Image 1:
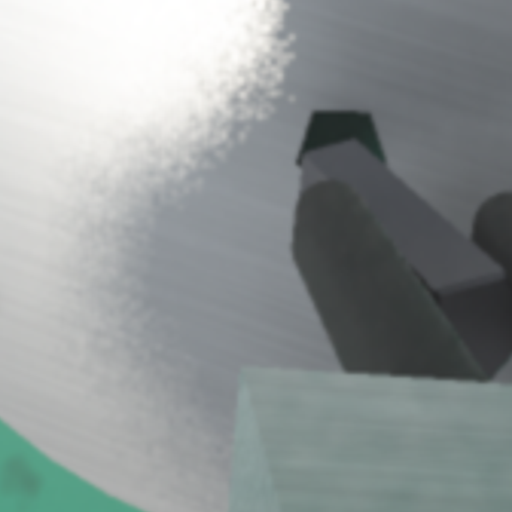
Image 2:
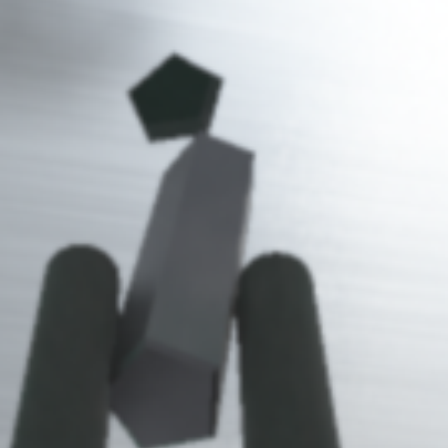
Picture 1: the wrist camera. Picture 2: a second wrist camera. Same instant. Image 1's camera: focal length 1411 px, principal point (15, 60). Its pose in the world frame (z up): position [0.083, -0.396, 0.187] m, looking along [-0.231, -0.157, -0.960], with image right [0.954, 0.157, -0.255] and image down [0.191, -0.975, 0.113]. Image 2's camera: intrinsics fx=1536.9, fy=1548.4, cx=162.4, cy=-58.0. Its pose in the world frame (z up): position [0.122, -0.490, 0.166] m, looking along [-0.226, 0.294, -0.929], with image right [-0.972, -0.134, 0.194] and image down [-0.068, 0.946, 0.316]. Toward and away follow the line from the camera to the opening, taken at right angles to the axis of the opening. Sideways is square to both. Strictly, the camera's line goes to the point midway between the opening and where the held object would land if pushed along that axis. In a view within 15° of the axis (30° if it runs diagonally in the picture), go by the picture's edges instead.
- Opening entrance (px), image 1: (341, 149)
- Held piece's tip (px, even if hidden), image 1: (335, 179)
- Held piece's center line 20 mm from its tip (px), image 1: (396, 241)
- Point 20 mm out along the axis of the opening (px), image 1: (334, 183)
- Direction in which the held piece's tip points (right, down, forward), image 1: [-0.06, -0.20, 0.98]
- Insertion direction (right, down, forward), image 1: [0.25, -0.11, 0.96]
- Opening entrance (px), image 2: (176, 100)
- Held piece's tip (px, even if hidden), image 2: (213, 174)
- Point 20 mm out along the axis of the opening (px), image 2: (219, 188)
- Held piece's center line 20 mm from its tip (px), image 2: (192, 269)
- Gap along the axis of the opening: 17 mm
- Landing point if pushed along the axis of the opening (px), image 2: (176, 99)
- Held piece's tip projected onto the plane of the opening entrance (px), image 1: (341, 150)

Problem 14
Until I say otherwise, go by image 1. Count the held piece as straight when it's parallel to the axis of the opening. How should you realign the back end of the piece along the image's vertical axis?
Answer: Tilt it up

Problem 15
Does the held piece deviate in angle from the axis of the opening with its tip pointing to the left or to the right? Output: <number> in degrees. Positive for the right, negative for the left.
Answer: -18

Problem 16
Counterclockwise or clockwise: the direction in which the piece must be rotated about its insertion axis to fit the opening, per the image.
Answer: clockwise

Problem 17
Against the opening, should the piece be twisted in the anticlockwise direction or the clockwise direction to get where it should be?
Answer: clockwise
